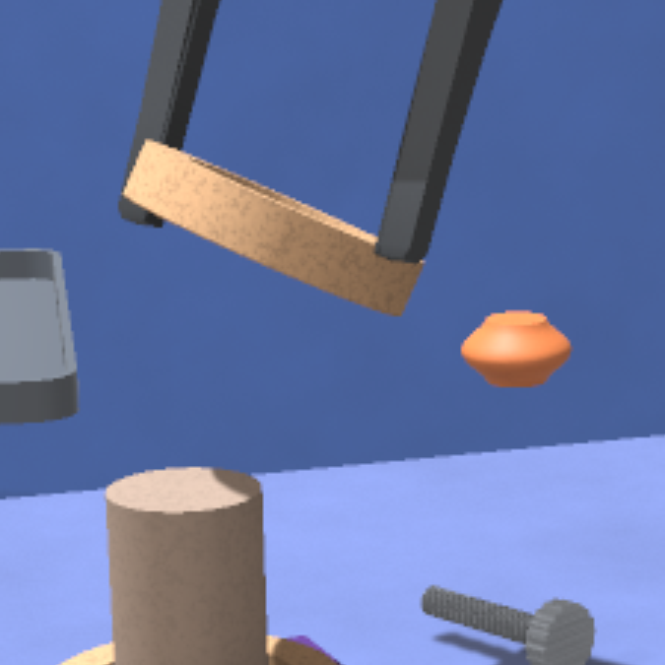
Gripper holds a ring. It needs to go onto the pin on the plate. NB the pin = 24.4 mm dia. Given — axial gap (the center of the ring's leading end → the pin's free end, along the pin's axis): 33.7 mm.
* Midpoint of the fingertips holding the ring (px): (263, 240)
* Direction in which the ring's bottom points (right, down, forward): [-0.40, 0.91, 0.11]
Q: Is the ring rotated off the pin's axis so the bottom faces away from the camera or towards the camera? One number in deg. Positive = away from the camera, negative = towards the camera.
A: -8
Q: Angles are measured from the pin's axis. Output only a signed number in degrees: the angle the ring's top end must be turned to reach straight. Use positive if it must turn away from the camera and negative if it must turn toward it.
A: -8
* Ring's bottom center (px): (262, 255)
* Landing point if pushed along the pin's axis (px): (269, 461)
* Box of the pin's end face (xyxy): [105, 467, 261, 512]
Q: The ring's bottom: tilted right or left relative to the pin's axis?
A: Left
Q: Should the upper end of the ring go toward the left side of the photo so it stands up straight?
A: Yes
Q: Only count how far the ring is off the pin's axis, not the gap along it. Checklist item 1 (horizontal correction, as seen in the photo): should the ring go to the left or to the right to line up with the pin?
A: Left
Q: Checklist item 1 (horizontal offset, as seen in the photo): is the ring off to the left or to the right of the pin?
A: Right
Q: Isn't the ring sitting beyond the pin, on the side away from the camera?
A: Yes
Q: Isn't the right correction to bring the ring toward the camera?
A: Yes
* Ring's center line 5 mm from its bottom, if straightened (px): (261, 224)
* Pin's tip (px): (183, 489)
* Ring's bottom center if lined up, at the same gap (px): (174, 277)
